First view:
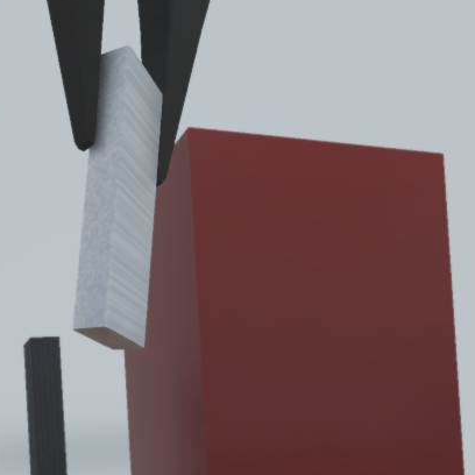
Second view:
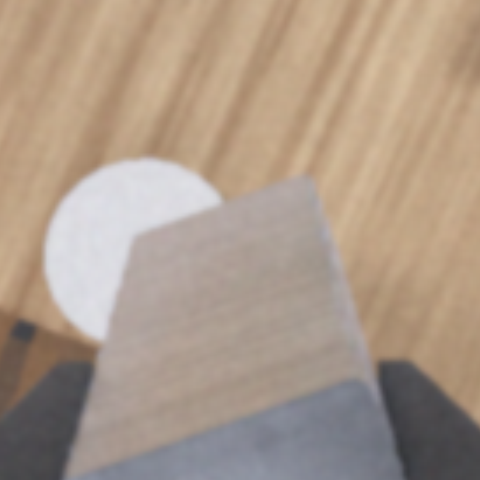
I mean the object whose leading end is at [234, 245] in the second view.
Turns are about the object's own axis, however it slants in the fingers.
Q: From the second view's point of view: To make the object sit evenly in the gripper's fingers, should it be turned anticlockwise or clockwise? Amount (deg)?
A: 20° clockwise
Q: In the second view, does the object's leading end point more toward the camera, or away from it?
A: Away
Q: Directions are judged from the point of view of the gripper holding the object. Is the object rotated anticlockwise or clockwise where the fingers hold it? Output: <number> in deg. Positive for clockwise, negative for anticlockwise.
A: -20
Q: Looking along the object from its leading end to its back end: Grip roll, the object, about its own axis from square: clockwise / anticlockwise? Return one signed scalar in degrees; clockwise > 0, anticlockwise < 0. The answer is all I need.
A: 20
